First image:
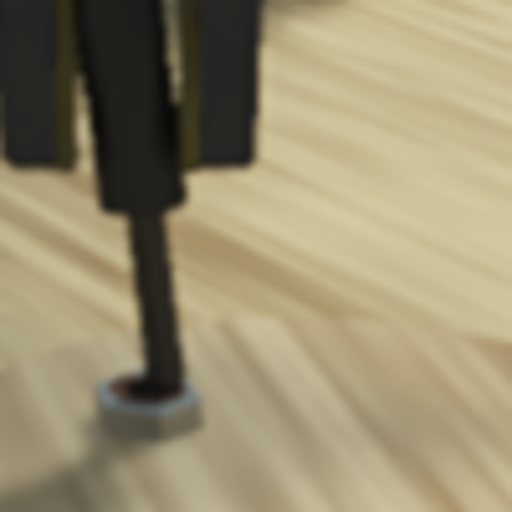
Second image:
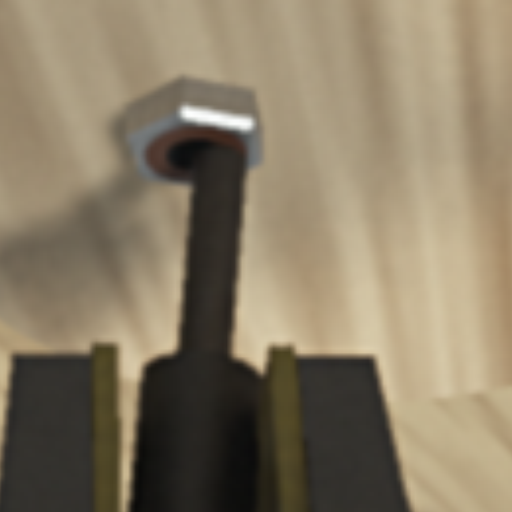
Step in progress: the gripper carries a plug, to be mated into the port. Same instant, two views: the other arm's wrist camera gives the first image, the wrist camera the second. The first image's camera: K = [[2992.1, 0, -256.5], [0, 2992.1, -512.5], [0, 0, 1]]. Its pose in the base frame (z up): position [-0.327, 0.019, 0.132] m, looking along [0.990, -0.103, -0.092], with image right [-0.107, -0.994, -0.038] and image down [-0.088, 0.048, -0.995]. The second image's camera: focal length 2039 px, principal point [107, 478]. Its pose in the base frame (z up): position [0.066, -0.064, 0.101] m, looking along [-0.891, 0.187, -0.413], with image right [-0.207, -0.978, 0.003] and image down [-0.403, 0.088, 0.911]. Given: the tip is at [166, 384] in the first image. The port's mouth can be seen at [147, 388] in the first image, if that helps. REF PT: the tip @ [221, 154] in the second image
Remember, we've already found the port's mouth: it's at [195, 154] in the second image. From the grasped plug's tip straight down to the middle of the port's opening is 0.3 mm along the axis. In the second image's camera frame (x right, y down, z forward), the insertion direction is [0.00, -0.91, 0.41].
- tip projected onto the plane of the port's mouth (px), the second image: [221, 151]
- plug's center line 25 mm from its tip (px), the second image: [194, 471]
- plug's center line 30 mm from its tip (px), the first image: [127, 79]
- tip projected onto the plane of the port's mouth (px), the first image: [166, 386]
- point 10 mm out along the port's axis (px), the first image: [145, 286]
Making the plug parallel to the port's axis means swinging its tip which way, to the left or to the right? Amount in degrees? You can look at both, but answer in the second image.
left, 5.6 degrees
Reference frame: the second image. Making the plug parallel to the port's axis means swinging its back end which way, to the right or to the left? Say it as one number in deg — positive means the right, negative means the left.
5.6
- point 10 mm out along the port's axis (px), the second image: [198, 274]
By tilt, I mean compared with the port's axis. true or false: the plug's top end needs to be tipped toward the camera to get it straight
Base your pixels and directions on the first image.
false
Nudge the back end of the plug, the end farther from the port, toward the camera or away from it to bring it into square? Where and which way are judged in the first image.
Away from it
